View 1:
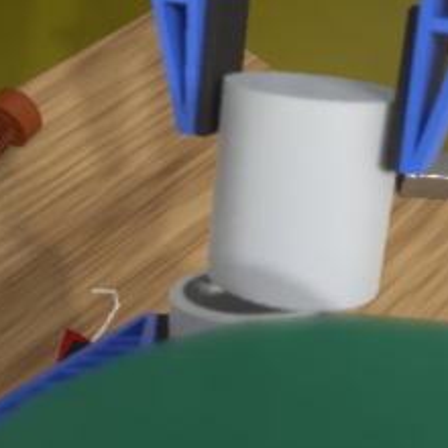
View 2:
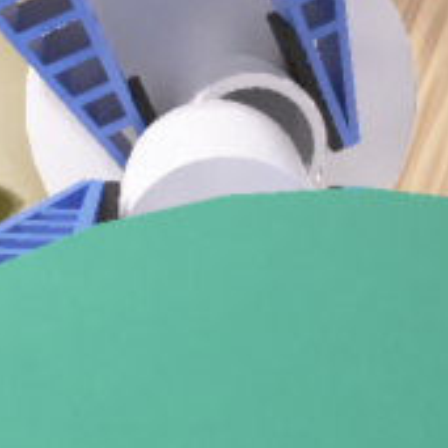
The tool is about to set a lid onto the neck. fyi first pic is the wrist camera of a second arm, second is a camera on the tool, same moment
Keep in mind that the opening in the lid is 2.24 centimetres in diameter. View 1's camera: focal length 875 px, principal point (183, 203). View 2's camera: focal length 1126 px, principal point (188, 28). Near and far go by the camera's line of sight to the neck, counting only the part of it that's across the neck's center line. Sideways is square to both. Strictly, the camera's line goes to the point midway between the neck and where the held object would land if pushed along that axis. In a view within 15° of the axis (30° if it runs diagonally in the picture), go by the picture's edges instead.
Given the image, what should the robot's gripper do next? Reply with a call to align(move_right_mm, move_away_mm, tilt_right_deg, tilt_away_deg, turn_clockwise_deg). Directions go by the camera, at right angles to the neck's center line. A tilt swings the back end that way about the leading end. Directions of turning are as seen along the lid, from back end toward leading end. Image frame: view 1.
align(-7.0, -3.3, -4, 0, 0)
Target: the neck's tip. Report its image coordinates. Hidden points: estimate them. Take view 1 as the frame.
(243, 290)
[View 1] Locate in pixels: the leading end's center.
(291, 278)
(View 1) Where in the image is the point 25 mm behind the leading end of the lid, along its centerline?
(311, 114)
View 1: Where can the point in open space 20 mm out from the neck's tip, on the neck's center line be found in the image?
(246, 158)
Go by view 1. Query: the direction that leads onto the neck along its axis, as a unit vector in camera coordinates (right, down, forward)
[0.00, 0.96, 0.27]
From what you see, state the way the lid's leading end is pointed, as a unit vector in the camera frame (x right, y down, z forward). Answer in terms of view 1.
[-0.08, 0.96, 0.28]
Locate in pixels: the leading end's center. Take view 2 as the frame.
(214, 187)
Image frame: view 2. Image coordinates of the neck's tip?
(252, 148)
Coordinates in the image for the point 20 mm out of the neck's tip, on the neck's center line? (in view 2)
(277, 186)
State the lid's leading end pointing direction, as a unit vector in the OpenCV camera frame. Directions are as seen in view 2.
[-0.02, -0.16, 0.99]
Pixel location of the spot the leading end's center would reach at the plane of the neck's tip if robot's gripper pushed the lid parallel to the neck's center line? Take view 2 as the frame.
(213, 185)
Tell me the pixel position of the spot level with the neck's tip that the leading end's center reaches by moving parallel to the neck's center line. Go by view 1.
(290, 284)
